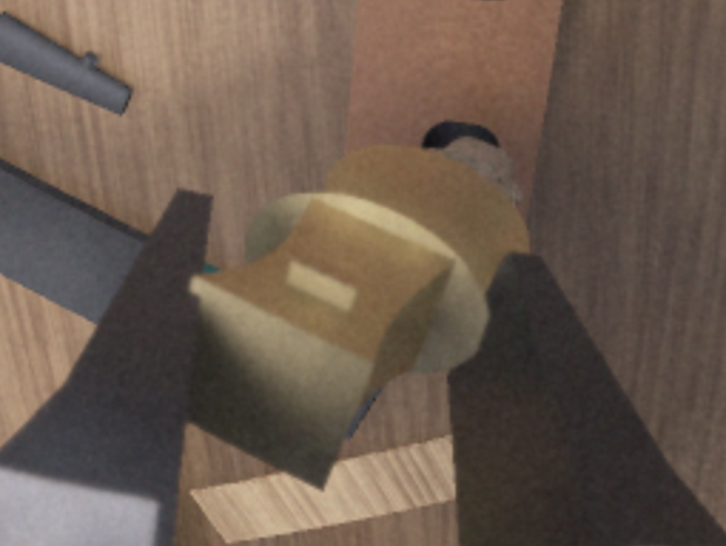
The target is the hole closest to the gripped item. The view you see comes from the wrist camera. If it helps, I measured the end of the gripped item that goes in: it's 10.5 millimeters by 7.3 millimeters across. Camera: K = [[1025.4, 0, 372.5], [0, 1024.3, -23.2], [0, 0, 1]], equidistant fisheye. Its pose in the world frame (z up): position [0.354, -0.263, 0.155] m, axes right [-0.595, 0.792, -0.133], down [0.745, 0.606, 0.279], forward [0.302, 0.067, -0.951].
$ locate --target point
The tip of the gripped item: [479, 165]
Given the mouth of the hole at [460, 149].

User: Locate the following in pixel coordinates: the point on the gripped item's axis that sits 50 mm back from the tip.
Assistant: [365, 281]

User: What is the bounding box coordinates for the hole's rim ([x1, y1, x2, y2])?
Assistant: [424, 123, 497, 173]

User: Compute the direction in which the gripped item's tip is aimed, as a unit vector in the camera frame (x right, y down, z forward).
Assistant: [0.32, -0.06, 0.95]

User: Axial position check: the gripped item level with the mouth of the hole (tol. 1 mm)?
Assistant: No

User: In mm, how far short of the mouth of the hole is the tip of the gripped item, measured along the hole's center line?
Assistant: 10.2 mm

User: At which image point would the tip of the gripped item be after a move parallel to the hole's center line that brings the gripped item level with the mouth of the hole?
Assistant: [481, 135]

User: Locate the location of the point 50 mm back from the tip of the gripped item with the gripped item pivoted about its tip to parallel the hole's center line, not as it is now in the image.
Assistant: [458, 385]

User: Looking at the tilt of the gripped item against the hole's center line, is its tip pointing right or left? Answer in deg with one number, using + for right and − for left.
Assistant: +12

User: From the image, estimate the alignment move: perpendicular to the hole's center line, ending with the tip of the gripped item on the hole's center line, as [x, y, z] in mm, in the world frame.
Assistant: [3.9, -1.0, 0.0]

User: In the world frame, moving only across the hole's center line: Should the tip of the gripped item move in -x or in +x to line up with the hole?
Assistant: +x

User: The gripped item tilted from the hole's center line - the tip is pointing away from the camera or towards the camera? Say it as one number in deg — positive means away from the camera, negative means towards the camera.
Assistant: +12

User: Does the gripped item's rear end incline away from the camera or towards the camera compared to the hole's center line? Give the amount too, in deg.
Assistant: Towards, 12°

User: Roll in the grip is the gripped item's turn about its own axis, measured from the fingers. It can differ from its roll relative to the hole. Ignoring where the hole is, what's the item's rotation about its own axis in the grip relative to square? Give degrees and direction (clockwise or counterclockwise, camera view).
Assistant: 4° clockwise

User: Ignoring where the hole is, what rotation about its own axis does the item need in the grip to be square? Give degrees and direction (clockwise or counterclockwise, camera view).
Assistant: 4° counterclockwise

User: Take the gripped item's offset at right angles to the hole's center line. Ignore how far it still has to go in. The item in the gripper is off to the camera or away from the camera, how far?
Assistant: To the camera, 2.7 mm.

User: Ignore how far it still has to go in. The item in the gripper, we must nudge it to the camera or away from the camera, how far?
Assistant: Away from the camera, 2.7 mm.

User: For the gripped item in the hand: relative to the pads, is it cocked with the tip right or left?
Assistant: Right

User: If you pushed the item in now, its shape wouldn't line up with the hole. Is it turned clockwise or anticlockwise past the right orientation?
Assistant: It's turned clockwise past it.

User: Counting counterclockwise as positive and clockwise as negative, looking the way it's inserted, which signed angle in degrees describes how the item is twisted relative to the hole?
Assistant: -11°
